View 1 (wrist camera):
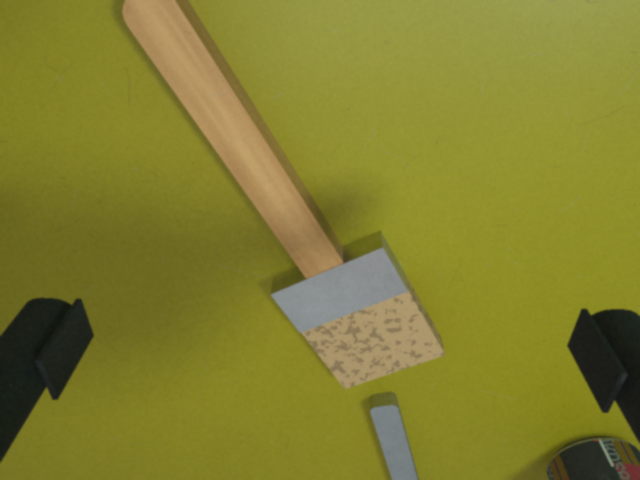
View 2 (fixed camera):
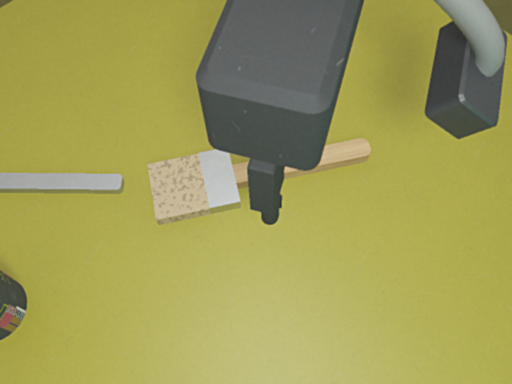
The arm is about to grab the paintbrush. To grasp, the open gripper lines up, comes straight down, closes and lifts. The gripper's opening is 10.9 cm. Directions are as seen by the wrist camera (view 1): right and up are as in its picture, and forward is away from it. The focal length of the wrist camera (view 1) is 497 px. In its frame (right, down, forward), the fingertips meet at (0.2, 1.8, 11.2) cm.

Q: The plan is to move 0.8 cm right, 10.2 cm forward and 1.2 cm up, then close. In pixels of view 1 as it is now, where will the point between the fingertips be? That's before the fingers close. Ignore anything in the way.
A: (343, 256)

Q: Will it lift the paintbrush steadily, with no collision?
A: Yes.

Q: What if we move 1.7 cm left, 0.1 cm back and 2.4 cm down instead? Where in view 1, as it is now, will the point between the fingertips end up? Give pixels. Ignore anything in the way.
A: (250, 430)

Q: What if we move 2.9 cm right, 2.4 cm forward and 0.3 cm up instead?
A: (432, 296)
